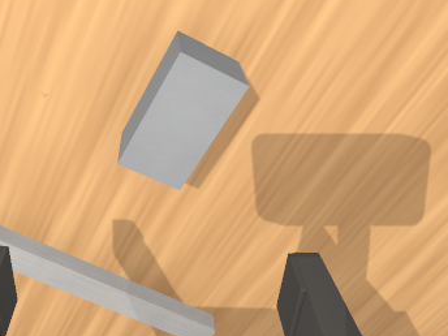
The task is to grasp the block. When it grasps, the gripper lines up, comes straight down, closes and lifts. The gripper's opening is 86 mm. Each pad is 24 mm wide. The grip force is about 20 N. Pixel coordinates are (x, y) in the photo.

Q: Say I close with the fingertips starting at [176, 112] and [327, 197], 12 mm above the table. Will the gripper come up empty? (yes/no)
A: yes
